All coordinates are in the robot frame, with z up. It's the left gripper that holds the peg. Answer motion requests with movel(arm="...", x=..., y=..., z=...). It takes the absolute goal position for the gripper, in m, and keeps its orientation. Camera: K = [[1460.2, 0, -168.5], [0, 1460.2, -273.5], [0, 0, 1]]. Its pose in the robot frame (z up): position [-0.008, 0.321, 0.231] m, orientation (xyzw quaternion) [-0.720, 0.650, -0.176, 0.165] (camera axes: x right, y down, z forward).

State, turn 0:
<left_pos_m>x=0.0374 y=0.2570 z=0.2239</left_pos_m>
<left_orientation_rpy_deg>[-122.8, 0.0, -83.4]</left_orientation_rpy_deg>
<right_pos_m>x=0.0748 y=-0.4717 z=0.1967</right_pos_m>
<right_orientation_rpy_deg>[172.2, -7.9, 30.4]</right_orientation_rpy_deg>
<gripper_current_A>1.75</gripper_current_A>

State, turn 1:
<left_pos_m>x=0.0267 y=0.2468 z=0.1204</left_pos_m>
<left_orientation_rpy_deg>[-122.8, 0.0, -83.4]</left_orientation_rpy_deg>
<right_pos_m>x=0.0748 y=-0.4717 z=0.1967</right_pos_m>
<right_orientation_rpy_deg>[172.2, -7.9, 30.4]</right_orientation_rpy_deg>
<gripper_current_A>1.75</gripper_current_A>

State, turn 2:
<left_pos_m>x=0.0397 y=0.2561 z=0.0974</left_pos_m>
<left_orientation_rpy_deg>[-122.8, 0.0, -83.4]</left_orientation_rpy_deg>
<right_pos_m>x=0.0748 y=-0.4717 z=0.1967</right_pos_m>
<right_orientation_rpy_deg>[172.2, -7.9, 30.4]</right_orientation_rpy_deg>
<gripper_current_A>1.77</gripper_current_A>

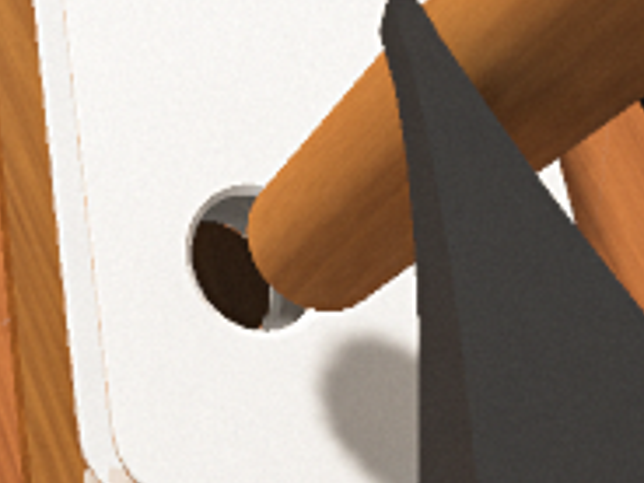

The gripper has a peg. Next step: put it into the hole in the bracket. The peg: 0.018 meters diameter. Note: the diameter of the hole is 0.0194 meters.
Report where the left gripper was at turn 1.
x=0.0267 y=0.2468 z=0.1204

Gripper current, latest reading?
1.77 A

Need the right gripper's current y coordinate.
-0.4717 m

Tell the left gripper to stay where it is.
movel(arm="left", x=0.0397, y=0.2561, z=0.0974)
